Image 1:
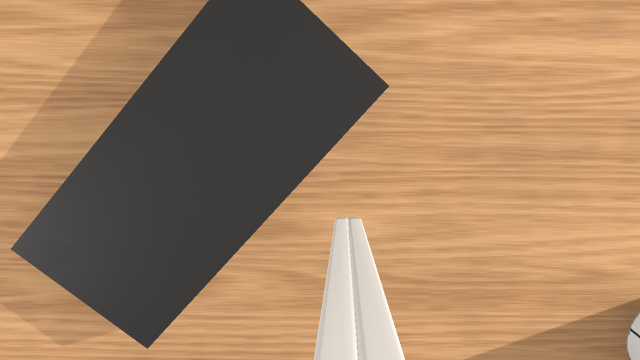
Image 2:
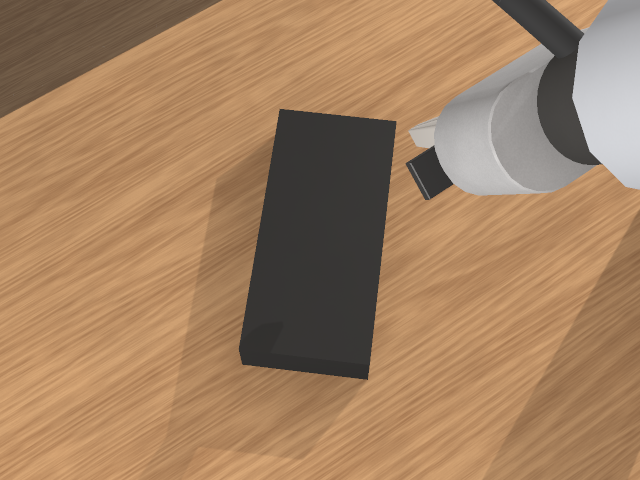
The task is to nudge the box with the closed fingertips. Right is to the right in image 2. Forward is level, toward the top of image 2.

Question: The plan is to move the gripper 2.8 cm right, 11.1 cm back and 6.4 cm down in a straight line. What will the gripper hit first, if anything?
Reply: Nothing
